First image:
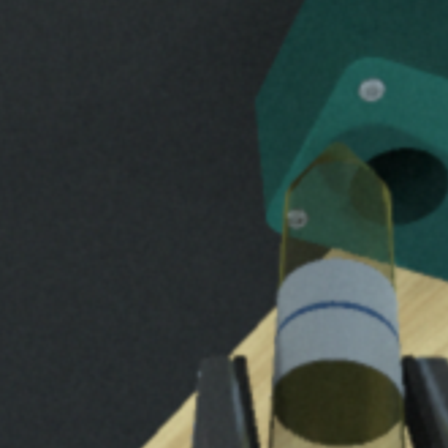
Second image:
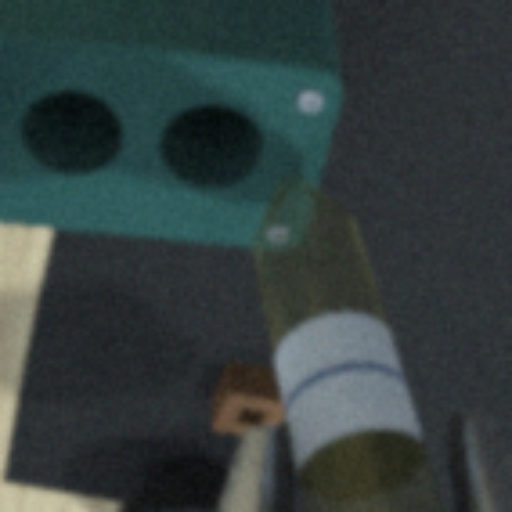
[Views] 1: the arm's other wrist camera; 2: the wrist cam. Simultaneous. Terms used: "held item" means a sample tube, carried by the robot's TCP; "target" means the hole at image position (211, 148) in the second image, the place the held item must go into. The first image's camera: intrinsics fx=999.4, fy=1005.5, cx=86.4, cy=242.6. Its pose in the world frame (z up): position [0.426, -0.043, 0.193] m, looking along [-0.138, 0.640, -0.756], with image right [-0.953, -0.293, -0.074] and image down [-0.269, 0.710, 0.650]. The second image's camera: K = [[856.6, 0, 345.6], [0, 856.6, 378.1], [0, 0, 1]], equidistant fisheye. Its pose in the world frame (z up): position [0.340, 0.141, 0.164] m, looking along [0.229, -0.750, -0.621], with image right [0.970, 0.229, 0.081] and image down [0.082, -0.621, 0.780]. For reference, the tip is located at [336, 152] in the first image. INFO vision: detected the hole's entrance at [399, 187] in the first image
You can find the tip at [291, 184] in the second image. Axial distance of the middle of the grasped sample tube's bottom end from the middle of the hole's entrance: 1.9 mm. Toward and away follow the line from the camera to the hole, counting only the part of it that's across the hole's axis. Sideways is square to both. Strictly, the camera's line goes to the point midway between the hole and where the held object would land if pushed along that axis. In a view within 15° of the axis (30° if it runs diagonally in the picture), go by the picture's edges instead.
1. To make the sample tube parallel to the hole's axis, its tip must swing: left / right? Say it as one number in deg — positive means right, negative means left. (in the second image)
7
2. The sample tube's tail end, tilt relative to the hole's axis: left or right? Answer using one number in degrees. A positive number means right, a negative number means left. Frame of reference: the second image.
7
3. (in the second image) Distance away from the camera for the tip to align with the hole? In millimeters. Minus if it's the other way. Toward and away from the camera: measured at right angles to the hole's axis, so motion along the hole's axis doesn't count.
-6.9
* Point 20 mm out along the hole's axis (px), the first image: [417, 259]
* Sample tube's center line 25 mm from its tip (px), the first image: [336, 239]
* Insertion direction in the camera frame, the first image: [0.07, -0.65, 0.76]
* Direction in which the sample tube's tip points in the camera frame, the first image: [0.19, -0.63, 0.75]
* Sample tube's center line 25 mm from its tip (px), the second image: [316, 281]
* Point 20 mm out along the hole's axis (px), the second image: [207, 222]
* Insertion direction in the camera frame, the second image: [-0.08, -0.78, 0.62]
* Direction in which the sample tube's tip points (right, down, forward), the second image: [-0.20, -0.77, 0.60]
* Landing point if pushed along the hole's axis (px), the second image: [291, 177]
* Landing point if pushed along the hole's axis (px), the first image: [335, 146]
